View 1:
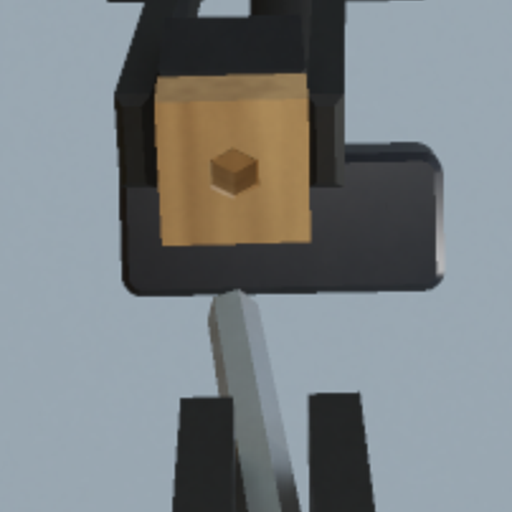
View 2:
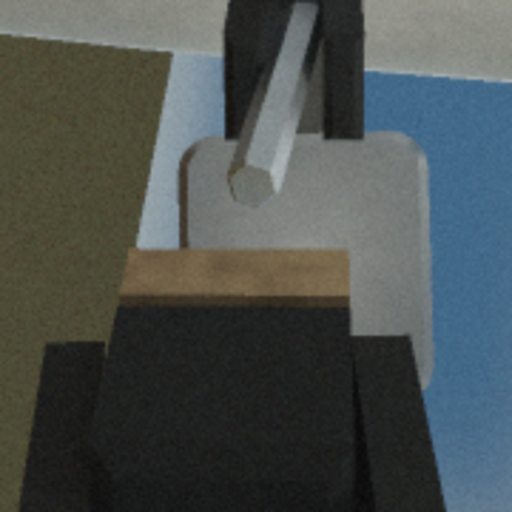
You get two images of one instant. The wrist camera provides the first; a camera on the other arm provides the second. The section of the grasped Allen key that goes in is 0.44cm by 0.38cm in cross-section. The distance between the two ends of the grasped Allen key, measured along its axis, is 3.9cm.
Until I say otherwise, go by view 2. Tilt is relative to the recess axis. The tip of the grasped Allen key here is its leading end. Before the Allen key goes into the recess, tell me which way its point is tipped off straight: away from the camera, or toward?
Away
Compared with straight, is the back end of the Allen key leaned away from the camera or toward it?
Toward the camera
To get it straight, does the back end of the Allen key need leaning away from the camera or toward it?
Away from the camera
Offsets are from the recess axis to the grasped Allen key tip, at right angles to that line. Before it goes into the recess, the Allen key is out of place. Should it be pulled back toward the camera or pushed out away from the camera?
Pushed out
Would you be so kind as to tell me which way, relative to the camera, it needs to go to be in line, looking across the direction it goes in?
Away from the camera
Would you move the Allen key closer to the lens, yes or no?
No
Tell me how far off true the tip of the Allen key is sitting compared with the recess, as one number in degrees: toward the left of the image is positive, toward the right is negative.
6°
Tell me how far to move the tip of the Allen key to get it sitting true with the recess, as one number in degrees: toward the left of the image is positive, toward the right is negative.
-6°
